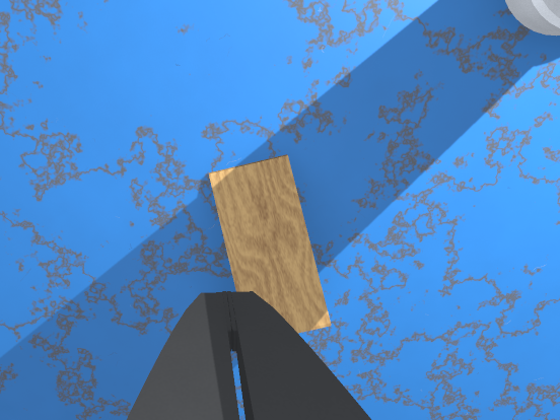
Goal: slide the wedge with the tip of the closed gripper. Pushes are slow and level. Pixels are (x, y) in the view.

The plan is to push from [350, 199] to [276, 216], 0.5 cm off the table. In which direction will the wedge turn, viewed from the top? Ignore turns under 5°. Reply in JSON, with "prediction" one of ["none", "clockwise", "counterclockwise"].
{"prediction": "counterclockwise"}
